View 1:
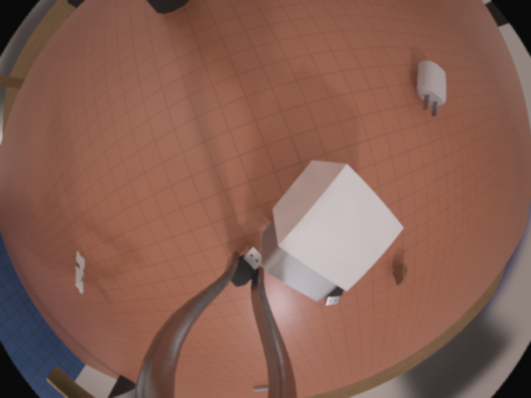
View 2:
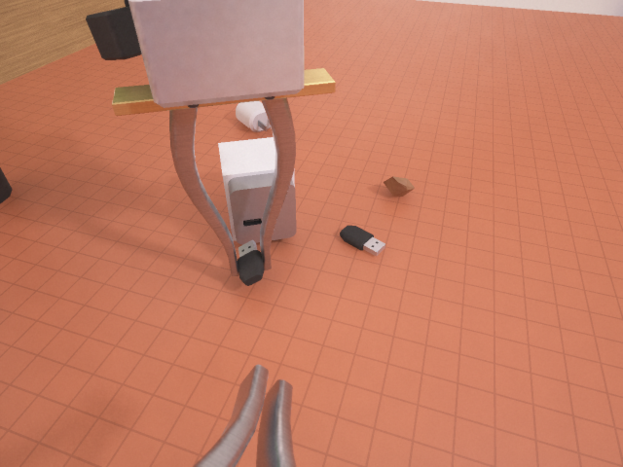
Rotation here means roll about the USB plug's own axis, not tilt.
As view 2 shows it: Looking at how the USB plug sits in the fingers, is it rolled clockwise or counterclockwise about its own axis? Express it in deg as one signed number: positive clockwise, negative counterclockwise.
-26
